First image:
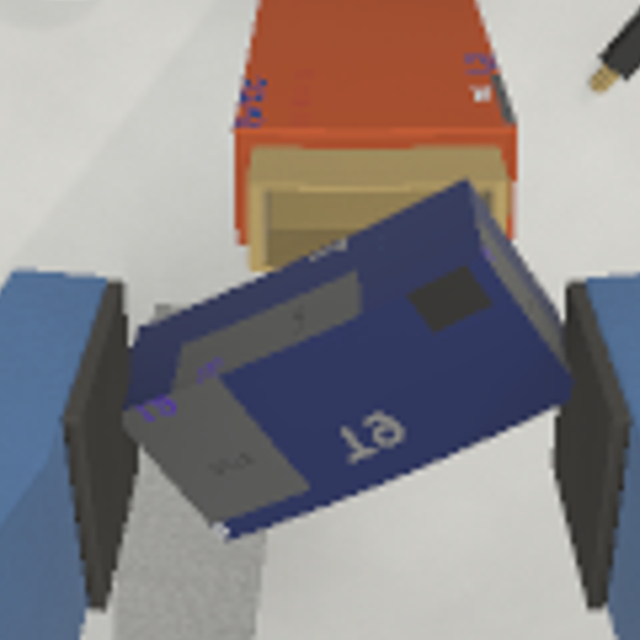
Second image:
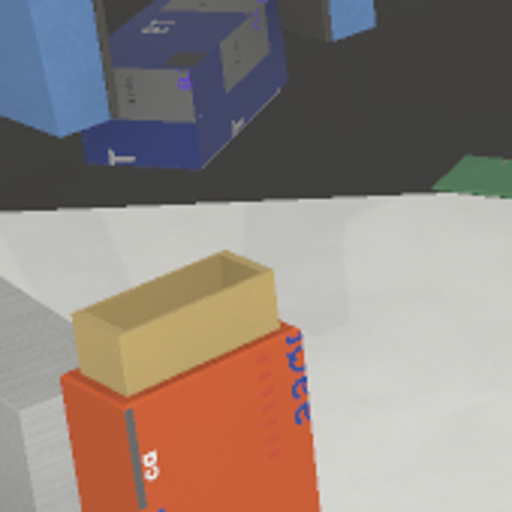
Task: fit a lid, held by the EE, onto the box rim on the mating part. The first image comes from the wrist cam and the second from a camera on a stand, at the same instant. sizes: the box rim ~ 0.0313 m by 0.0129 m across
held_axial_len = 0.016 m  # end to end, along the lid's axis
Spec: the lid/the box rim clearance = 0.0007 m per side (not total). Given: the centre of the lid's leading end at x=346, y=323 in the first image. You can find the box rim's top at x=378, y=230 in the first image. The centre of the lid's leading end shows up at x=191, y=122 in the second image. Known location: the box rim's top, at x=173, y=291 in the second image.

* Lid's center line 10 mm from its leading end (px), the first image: x=347, y=379
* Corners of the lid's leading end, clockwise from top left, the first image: x=137, y=326, x=466, y=175, x=556, y=306, x=237, y=447
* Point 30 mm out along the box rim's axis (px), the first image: x=386, y=367
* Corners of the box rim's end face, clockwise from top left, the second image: x=71, y=313, x=225, y=249, x=273, y=269, x=118, y=336
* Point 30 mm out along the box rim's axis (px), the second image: x=150, y=118
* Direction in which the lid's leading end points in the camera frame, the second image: [0.06, 0.90, 0.44]
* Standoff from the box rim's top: 29.2 mm
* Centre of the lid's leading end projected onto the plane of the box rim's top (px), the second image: x=212, y=291
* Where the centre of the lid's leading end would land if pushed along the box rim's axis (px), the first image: x=345, y=194

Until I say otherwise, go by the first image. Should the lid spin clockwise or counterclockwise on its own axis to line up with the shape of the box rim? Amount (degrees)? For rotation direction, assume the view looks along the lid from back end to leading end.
30° clockwise

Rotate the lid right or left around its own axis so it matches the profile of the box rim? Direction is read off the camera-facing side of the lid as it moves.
Right

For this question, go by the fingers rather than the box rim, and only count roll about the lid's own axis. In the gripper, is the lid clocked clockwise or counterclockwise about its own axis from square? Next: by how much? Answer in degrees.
30° counterclockwise

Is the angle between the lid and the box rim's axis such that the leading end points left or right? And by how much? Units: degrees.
0°

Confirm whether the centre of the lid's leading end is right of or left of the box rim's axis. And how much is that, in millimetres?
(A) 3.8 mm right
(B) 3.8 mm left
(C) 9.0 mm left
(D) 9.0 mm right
B

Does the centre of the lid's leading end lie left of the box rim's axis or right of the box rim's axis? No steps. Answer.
Left

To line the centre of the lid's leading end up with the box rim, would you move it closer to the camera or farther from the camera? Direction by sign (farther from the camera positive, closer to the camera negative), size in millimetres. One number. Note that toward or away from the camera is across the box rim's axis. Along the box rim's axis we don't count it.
5.3

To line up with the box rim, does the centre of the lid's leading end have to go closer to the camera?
No
